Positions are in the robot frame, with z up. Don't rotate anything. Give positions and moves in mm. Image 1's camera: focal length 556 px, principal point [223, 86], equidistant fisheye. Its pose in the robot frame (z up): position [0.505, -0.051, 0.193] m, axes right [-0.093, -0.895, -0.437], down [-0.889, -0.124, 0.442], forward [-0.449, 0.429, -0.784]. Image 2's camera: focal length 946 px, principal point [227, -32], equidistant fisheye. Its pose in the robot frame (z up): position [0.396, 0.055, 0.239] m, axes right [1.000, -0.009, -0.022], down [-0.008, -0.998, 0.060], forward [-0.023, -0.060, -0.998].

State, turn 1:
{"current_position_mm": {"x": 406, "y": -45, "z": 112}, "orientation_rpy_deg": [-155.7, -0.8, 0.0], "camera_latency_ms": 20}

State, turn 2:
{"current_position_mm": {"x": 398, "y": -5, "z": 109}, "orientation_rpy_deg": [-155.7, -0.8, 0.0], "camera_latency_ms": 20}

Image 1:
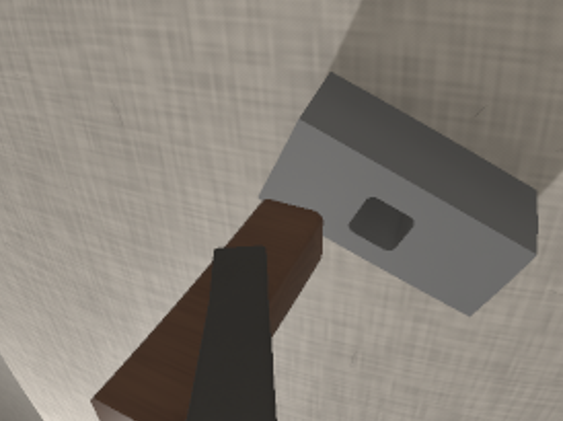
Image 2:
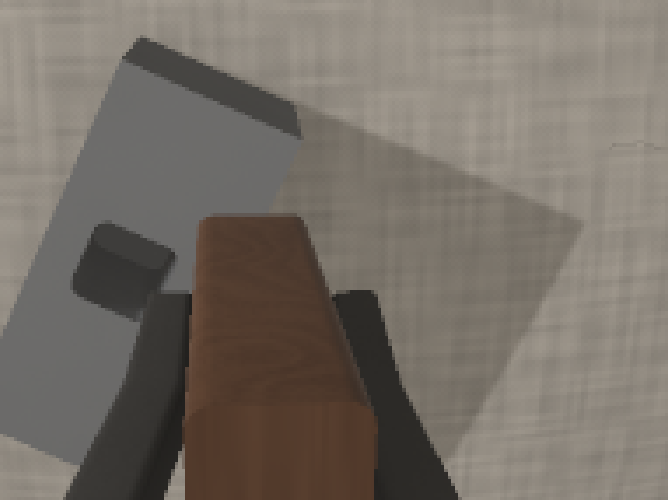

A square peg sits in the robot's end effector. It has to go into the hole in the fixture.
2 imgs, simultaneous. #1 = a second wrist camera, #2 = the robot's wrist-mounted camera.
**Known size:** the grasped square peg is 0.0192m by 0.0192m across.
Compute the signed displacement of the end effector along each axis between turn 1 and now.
{"x": -8, "y": 40, "z": -3}
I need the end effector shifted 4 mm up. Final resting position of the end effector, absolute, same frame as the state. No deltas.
{"x": 398, "y": -5, "z": 113}
